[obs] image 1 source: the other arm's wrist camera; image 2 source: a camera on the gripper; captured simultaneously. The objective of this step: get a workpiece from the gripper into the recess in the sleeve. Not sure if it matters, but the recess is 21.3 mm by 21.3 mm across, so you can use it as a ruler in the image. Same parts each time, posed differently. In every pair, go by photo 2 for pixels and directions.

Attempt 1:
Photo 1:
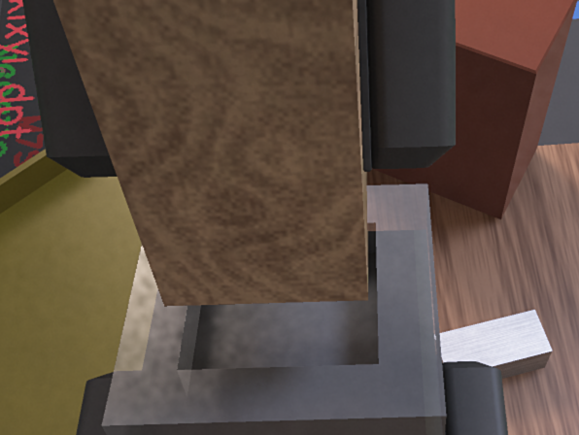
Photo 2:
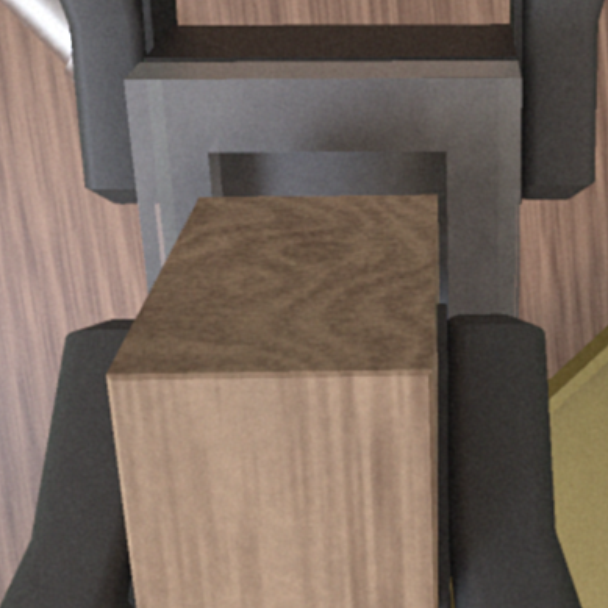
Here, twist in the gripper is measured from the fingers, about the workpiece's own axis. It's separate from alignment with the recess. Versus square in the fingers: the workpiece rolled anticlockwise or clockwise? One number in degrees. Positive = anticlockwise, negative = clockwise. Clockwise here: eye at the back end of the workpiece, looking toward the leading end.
0.0

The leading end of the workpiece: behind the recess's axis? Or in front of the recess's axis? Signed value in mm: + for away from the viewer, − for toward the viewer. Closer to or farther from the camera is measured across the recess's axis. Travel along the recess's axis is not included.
0.1

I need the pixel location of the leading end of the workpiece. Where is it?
x=325, y=302

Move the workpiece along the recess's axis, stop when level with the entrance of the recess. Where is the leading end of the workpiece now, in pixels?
x=333, y=262

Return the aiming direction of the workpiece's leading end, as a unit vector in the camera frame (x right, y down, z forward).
[-0.04, -0.39, 0.92]

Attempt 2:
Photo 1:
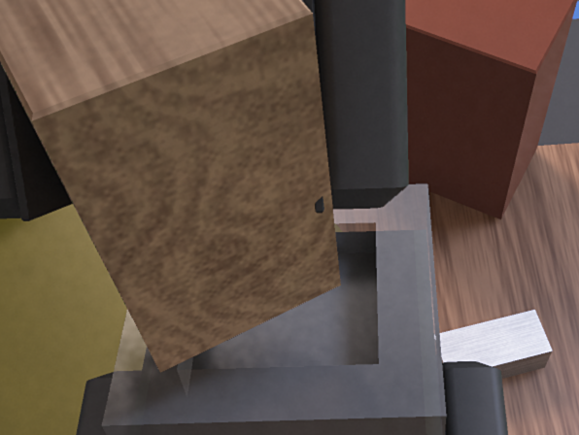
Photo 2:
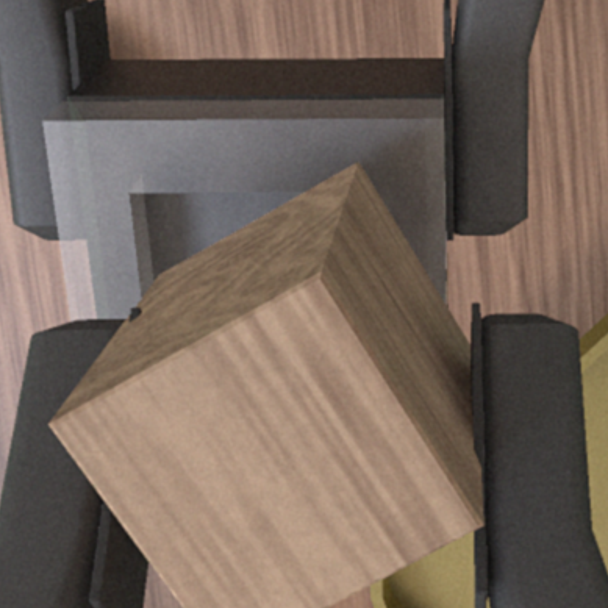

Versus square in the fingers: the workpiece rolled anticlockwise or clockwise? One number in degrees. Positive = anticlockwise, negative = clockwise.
29.3

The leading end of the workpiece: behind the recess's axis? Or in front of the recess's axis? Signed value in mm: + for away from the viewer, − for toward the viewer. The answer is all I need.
-3.8

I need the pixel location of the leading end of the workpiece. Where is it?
x=320, y=313

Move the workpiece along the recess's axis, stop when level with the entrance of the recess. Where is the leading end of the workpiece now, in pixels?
x=327, y=280

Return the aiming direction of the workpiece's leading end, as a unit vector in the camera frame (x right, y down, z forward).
[-0.04, -0.29, 0.96]
